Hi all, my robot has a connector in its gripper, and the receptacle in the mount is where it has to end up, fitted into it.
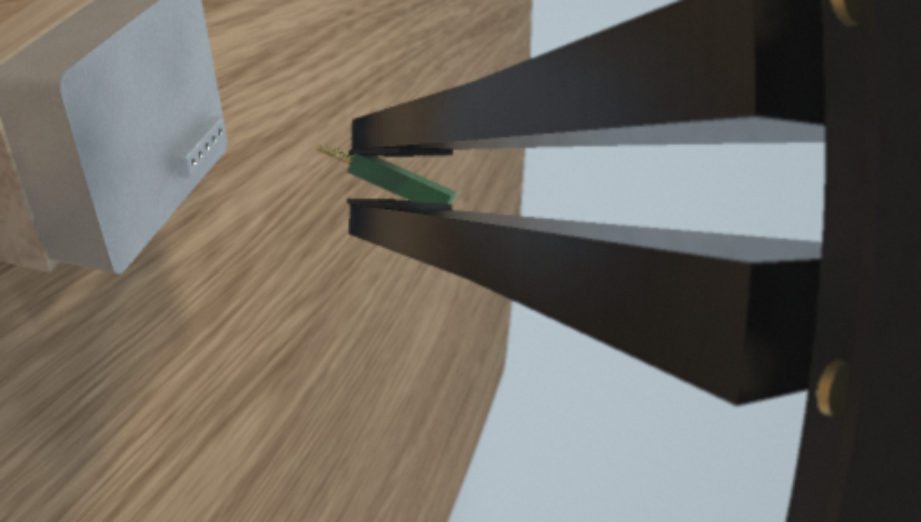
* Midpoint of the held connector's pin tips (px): [324, 147]
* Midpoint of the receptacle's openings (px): [207, 146]
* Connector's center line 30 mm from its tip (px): [446, 201]
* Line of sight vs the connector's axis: 78°
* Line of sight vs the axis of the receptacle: 62°
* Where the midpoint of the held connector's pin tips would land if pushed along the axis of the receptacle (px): [215, 136]
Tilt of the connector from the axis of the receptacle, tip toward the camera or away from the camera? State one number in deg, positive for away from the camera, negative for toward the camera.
-8
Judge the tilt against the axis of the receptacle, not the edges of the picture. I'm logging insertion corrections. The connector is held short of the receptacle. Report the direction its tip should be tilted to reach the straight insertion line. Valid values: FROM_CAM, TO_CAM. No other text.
FROM_CAM
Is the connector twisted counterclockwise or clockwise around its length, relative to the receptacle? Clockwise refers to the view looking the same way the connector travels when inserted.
Clockwise
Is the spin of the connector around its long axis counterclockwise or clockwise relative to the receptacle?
Clockwise
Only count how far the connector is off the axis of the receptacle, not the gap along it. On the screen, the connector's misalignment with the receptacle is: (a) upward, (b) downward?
(a) upward
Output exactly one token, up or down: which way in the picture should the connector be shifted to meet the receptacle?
down
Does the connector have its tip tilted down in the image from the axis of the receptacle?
No
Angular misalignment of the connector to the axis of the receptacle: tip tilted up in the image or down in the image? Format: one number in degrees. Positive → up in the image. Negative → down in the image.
18
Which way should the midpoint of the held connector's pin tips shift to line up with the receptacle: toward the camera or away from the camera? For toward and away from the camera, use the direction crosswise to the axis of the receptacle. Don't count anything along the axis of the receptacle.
Toward
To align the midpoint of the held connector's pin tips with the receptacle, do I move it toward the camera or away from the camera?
Toward
